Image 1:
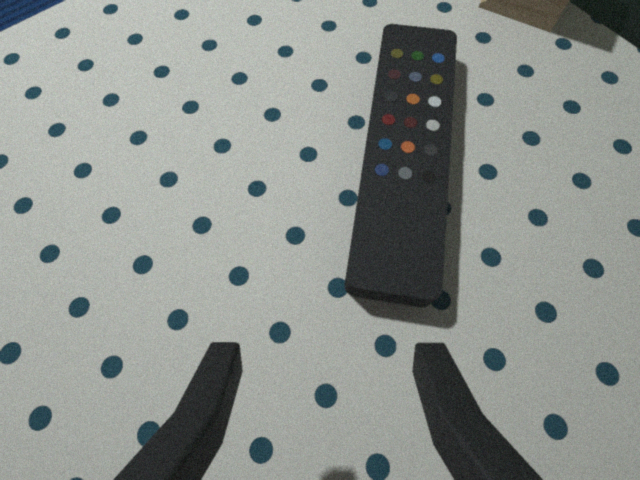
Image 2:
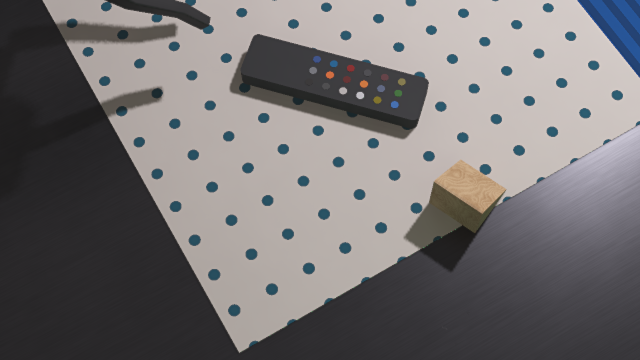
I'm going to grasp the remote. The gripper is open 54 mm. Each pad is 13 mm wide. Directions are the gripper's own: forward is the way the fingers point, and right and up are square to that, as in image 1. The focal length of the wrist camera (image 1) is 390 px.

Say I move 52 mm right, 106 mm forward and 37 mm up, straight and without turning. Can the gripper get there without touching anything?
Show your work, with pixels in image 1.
Path of the gripper's tip: (327, 358) to (425, 164)
Height above the table: 65 mm to 16 mm
After 107 mm, a finger hits the remote at (358, 193).
Answer: No
